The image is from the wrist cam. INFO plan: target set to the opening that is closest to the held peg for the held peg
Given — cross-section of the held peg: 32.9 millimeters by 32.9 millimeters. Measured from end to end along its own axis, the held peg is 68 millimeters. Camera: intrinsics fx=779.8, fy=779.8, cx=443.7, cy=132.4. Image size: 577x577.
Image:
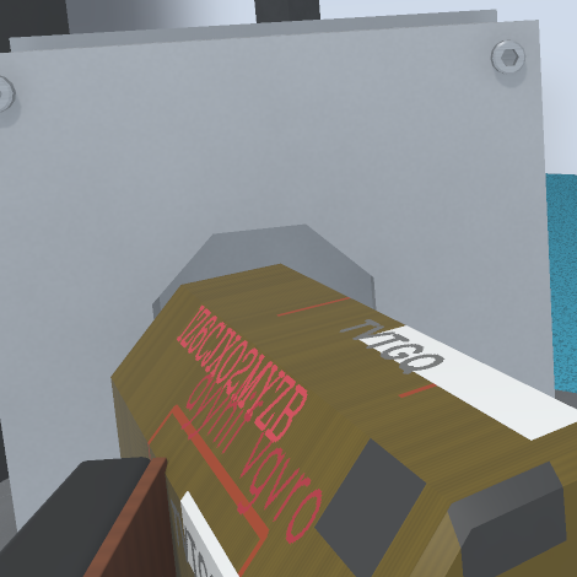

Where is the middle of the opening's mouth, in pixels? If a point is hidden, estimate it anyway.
(269, 333)
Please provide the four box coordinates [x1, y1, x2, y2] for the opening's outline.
[153, 225, 379, 438]
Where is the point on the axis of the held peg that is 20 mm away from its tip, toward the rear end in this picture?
(295, 441)
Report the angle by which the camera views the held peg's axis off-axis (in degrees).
26
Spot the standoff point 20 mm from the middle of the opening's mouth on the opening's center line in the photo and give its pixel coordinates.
(266, 391)
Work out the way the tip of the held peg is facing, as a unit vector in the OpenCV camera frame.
[-0.53, -0.03, 0.85]
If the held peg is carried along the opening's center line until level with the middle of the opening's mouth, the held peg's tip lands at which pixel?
(247, 349)
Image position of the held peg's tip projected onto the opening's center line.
(267, 370)
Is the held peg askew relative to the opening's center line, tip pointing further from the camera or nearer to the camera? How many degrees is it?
7° further
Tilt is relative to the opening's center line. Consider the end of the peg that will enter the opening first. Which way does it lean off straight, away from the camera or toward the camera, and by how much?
Away from the camera, 7°
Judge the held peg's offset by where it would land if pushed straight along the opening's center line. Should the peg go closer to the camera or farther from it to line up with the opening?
Closer
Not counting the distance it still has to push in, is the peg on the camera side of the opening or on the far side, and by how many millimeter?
On the far side, 3 mm.
